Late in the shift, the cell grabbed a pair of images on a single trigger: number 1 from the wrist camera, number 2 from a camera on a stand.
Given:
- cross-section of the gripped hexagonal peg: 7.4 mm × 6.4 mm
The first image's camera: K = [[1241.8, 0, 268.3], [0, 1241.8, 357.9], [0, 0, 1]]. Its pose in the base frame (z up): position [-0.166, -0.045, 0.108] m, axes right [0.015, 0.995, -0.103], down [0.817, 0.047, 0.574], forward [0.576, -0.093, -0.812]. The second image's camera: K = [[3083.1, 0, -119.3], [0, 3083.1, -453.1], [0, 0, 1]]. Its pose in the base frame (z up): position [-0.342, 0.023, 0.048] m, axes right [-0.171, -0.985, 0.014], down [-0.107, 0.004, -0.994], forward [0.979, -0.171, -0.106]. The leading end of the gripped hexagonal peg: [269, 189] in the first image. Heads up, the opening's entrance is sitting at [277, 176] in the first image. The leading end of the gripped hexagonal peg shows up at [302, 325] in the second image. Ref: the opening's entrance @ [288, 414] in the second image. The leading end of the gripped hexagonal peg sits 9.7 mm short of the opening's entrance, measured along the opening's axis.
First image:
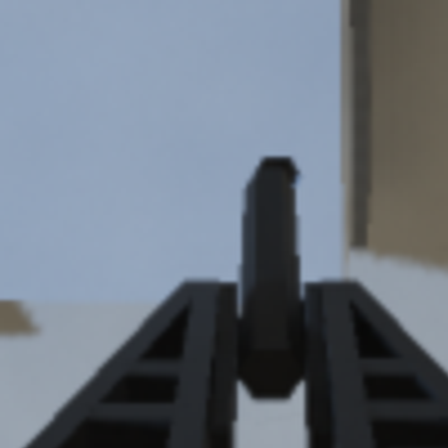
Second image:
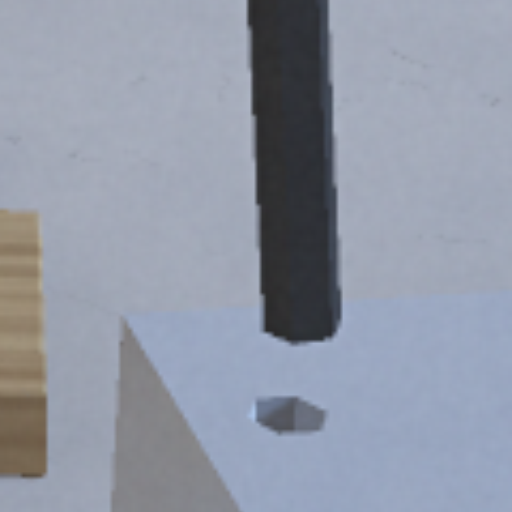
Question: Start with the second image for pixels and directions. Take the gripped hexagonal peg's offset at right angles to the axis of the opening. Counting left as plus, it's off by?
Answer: -0.7 mm
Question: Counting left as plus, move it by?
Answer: 0.7 mm
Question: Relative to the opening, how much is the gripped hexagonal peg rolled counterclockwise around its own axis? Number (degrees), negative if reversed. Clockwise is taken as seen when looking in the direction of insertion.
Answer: -2
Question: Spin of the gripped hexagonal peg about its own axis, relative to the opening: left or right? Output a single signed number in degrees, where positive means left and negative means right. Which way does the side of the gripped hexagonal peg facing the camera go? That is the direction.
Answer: +2
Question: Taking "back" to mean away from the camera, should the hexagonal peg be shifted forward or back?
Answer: back
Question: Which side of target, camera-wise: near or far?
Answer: Near.
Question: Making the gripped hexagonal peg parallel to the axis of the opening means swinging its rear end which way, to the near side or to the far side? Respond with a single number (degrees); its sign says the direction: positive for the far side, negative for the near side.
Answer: +2
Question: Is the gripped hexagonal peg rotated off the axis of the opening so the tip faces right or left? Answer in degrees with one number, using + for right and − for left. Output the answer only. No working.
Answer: +6
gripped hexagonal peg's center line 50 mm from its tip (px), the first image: [270, 359]
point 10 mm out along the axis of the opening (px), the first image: [270, 201]
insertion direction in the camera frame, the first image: [0.11, -0.48, 0.87]
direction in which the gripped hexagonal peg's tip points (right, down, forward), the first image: [0.00, -0.49, 0.87]
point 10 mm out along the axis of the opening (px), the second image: [295, 314]
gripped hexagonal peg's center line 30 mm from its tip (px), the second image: [288, 15]
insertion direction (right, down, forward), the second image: [-0.04, 0.98, 0.21]
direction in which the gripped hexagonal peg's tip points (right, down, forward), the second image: [0.07, 0.97, 0.23]
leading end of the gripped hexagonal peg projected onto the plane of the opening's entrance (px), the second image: [295, 424]
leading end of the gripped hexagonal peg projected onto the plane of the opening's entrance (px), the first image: [276, 165]
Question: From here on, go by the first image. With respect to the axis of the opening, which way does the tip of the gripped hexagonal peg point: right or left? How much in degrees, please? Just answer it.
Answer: left, 6°
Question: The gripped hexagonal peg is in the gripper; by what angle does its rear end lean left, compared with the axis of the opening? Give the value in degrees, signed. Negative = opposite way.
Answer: -6
